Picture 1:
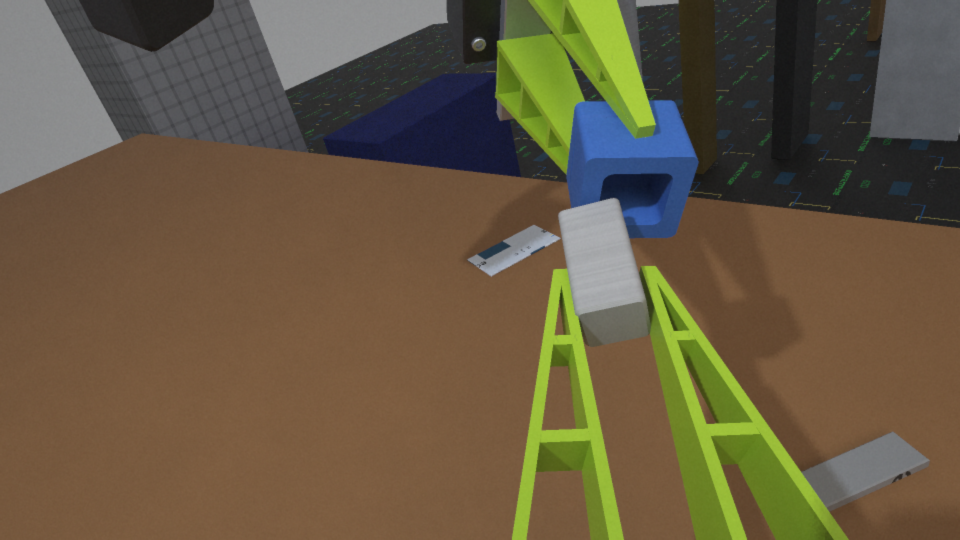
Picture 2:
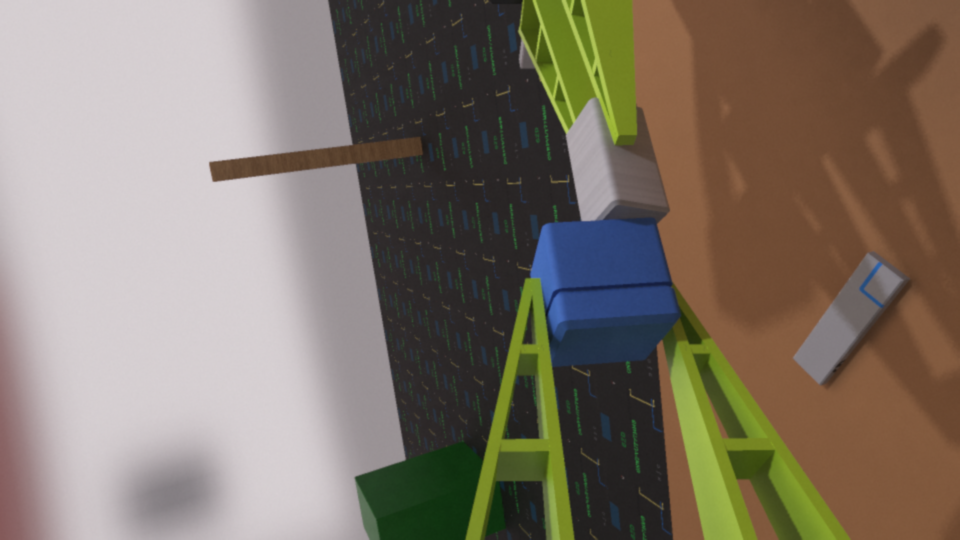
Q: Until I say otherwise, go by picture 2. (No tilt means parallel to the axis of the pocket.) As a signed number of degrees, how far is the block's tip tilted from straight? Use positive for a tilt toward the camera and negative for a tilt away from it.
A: +2°
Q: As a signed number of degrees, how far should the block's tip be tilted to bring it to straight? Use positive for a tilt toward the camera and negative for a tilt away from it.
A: -2°
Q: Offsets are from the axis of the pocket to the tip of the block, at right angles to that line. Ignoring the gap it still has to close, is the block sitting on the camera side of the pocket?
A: Yes
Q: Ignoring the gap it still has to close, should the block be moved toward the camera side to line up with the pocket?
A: No
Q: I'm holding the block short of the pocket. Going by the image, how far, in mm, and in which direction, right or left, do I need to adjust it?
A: 9 mm, left
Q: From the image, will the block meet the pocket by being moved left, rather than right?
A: Yes
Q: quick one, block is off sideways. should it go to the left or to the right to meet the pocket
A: to the left
